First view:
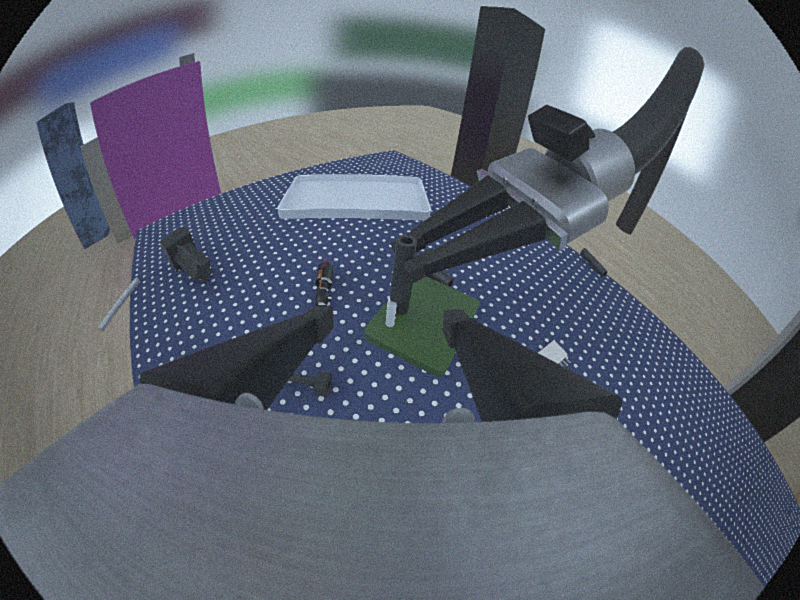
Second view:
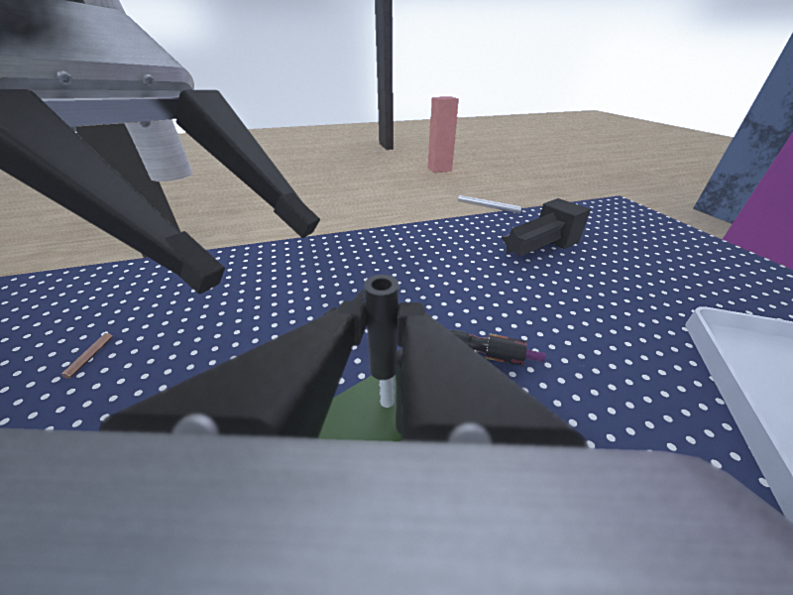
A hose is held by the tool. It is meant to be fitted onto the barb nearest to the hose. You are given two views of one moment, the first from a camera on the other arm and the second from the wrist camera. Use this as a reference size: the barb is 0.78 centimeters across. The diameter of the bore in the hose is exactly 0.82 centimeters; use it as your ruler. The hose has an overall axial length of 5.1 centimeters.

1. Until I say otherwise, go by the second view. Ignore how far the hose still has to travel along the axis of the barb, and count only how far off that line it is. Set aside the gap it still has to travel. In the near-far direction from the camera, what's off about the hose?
It's too near the camera.

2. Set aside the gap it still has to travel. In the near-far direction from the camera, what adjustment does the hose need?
Move it farther from the camera.

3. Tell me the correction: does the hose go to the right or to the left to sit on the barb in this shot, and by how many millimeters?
To the right, 1.4 millimeters

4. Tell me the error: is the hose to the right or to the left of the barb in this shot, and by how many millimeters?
To the left, 1.4 millimeters
